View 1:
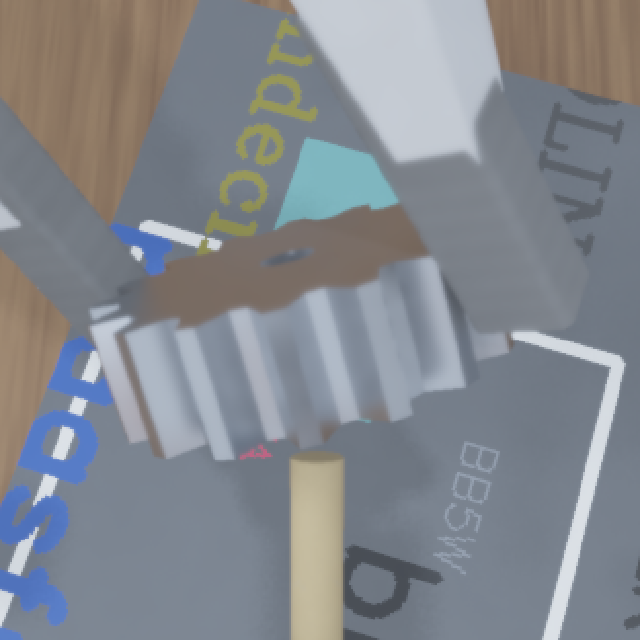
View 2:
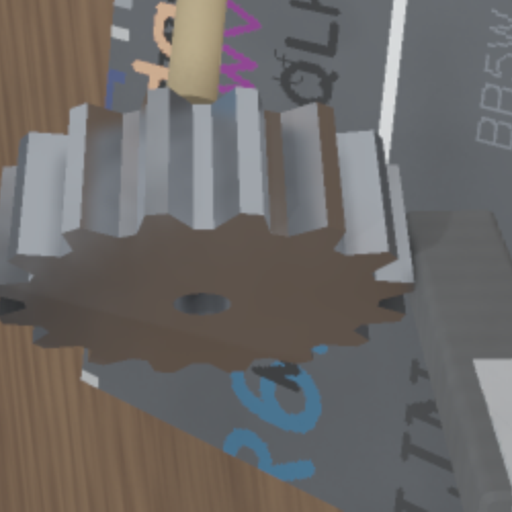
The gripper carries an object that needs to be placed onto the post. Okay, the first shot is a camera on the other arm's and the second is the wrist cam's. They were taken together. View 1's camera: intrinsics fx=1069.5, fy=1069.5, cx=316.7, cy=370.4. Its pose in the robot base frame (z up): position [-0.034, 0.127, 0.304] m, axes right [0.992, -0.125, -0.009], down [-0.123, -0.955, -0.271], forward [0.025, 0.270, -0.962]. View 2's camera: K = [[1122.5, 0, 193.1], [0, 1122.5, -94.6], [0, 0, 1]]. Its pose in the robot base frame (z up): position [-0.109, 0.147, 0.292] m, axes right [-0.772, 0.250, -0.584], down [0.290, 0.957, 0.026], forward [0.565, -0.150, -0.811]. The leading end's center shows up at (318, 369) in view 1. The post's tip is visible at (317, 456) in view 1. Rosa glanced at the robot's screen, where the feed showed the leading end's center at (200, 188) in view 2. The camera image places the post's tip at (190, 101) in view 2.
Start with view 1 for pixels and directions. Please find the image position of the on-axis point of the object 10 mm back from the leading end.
(294, 282)
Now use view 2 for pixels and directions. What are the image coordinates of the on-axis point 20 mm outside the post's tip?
(170, 290)
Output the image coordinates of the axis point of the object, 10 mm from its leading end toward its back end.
(201, 277)
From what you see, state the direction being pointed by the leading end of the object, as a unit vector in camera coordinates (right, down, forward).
[-0.01, -0.76, 0.65]
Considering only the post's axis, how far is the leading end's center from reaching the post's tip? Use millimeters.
8.8 mm
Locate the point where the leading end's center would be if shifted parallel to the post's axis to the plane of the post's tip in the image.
(208, 110)
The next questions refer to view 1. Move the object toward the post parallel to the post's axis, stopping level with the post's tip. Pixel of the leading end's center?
(318, 449)
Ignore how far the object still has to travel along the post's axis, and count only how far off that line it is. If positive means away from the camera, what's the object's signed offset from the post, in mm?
+3.5 mm
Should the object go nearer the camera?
Yes
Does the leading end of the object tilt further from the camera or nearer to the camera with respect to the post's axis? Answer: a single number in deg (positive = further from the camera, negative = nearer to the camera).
9
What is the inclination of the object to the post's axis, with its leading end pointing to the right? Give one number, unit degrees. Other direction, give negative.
15
